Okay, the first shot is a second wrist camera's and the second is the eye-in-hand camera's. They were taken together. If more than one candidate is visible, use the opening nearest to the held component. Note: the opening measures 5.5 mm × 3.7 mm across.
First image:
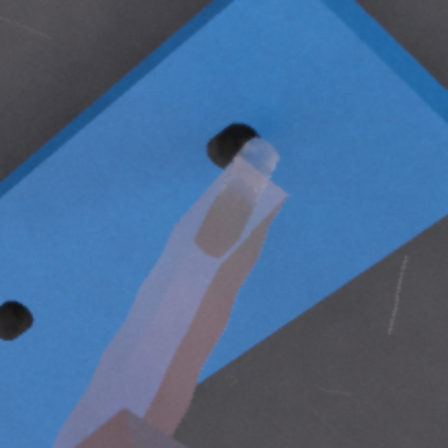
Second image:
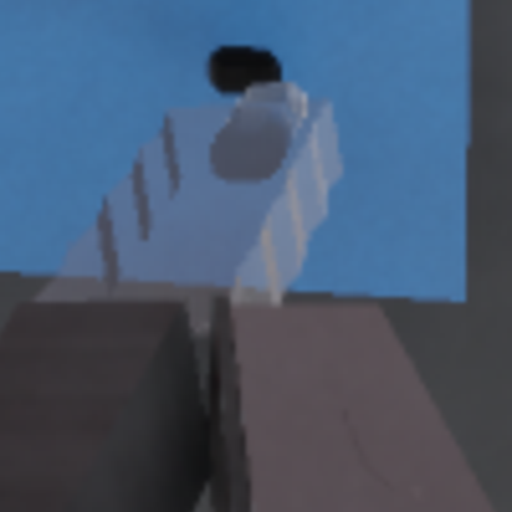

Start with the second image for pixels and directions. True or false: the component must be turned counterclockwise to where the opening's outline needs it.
False
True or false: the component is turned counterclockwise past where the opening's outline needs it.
True
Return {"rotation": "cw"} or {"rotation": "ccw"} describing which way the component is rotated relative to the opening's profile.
{"rotation": "ccw"}
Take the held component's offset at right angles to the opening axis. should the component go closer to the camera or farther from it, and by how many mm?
closer to the camera, 1 mm
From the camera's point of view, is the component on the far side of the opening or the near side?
The far side
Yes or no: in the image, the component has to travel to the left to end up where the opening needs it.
Yes
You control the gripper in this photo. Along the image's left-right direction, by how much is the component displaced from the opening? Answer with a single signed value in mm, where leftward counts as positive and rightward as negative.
-2 mm
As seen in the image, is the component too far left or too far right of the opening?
Too far right
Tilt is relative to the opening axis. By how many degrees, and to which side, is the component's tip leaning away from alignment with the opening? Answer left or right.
13 degrees, right
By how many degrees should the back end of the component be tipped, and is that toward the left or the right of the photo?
13°, toward the right.
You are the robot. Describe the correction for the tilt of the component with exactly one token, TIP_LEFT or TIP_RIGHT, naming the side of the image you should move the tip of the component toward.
TIP_LEFT
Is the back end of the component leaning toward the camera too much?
Yes
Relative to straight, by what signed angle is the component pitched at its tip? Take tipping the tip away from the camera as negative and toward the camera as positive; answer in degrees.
-3°
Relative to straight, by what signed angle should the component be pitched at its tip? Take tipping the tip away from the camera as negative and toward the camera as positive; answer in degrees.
+3°
